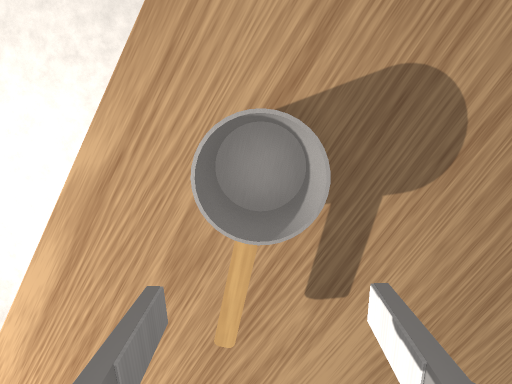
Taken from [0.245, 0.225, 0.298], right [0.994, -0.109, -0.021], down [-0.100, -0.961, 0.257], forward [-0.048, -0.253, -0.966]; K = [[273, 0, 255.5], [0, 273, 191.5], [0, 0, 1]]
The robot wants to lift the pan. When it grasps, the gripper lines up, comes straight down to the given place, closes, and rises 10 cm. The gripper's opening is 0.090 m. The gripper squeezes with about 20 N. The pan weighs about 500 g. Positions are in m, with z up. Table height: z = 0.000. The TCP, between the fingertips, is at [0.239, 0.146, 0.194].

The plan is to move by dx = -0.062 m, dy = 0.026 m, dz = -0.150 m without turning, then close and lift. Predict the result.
It's held firmly, and lifts cleanly.

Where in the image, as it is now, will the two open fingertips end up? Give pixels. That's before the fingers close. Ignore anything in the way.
[150, 184] and [243, 182]

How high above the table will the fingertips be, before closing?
0.044 m

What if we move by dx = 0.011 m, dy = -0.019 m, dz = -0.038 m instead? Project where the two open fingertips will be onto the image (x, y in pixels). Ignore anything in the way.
[212, 288] and [363, 286]

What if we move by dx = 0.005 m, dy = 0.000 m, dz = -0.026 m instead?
[192, 272] and [360, 269]

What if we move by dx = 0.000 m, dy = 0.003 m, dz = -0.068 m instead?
[198, 236] and [330, 233]
